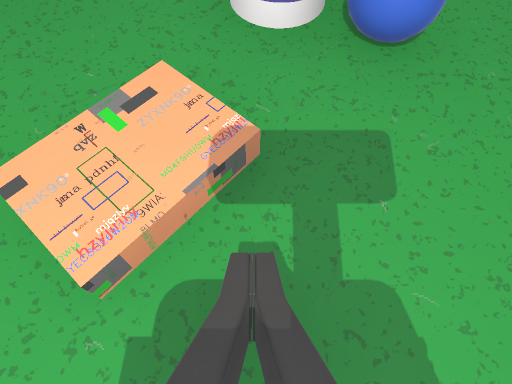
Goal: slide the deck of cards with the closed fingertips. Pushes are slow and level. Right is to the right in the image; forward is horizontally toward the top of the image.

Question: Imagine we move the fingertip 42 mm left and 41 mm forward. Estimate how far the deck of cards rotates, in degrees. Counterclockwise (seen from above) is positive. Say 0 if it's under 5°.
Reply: 0

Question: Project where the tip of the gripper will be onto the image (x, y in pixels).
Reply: (144, 171)

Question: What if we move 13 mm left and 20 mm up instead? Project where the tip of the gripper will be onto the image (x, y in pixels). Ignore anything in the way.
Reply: (207, 254)
